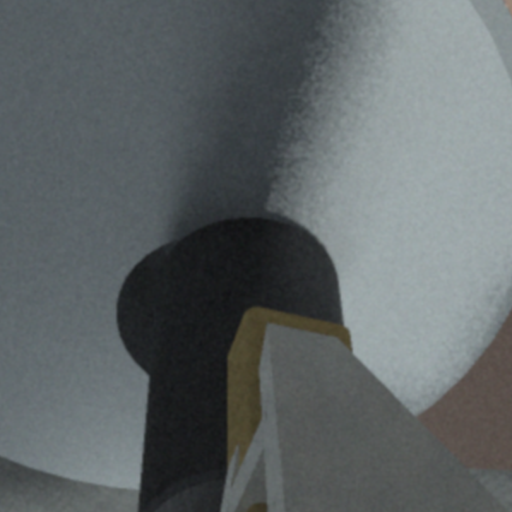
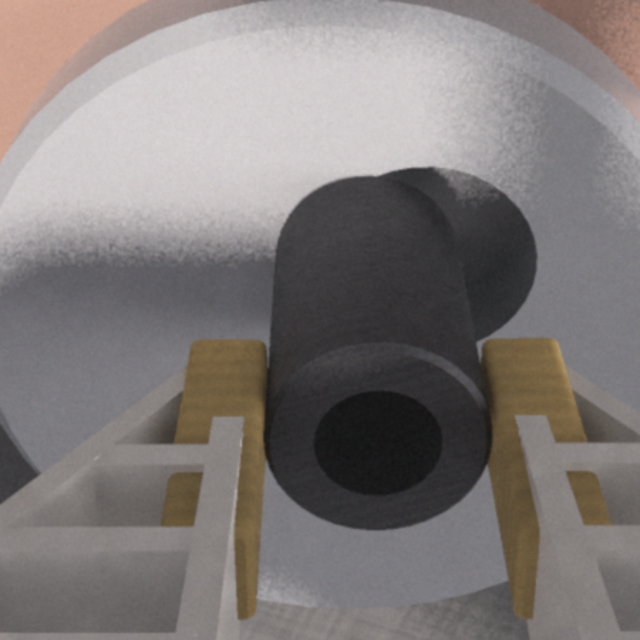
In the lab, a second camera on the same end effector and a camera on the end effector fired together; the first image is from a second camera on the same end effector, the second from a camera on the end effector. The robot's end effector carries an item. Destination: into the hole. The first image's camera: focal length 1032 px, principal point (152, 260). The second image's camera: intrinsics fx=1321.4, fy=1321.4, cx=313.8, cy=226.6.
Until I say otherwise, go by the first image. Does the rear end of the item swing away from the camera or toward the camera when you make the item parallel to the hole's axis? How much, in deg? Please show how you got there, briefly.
Leading end at (247, 290)
10 mm back along its center line: (248, 367)
If it were straight, that would be at (240, 360)
The difference has a component of 6.4 px away from the camera
At about 9.14 px/mm, that's 6.4 / 9.14 = 0.7 mm
Its rear end leans asin(0.7 / 10) = 4° that way, so its leading end points toward the camera
Answer: 4 degrees toward
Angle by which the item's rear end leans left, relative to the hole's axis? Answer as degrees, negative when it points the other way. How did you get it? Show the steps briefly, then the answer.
Leading end at (247, 290)
10 mm back along its center line: (248, 367)
If it were straight, that would be at (240, 360)
The difference has a component of 9.3 px right
At about 11.98 px/mm, that's 9.3 / 11.98 = 0.8 mm
Its rear end leans asin(0.8 / 10) = 5° that way, so its leading end points left
Answer: -5
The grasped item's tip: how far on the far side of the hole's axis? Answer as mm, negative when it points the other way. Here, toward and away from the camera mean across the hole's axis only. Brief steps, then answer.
The first image: leading end at (247, 290), hole at (221, 323)
The second image: leading end at (366, 258), hole at (424, 263)
Let g be the gap along the axis, d the offset away from the first image's camera, and s the offset to the right in the first image
s ≈ 2.0 mm
In the first image it looks -3.3 mm out along the axis: 0.62 g + 0.79 d - 0.01 s = -3.3
In the second image it looks -5.2 mm across the axis (right is positive): 0.99 d - 0.14 s = -5.2
Solving: g = 1.0 mm, d = -5.0 mm
Answer: -5.0
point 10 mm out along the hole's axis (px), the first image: (212, 393)
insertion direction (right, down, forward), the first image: [0.13, -0.56, 0.82]
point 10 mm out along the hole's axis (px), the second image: (426, 328)
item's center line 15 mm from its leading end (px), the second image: (372, 347)
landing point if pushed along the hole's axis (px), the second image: (367, 252)
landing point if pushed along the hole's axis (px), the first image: (247, 283)
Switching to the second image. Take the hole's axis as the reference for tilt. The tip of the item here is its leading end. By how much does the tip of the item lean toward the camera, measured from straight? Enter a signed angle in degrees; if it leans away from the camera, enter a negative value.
-5°
